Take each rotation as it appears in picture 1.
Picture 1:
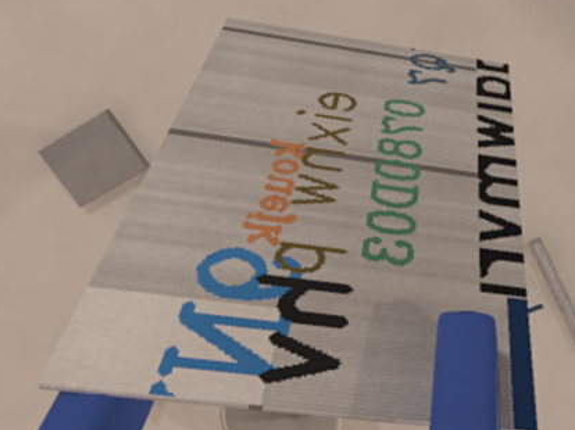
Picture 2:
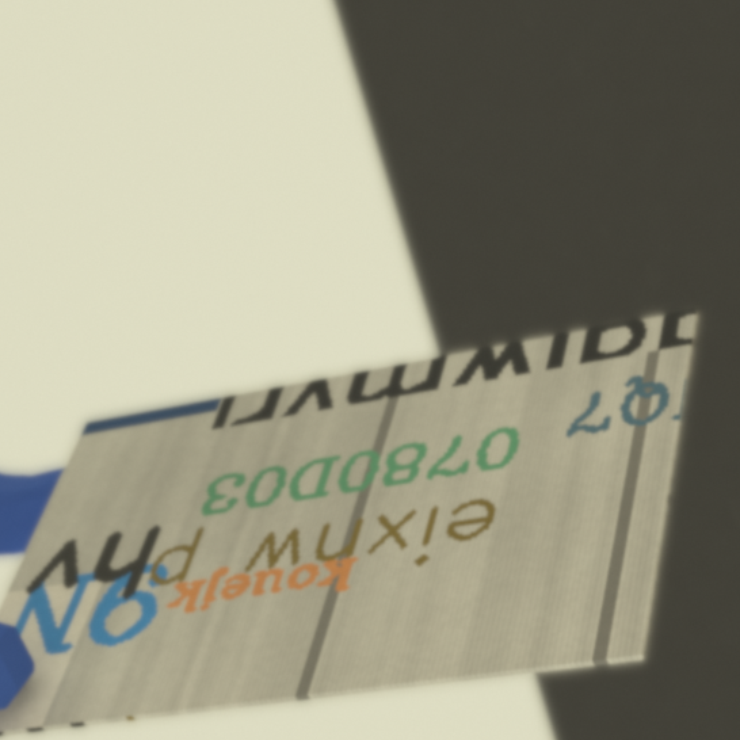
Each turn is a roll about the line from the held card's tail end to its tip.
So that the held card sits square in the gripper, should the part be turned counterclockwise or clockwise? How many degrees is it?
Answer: counterclockwise, 15°
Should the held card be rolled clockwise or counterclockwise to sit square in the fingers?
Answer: counterclockwise
